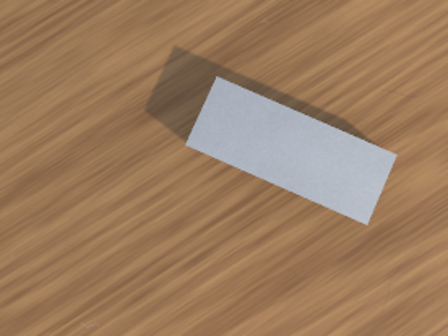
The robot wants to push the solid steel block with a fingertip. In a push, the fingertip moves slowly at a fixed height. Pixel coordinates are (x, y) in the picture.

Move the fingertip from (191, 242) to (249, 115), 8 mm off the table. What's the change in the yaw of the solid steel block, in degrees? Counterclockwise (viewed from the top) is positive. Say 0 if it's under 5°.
-34
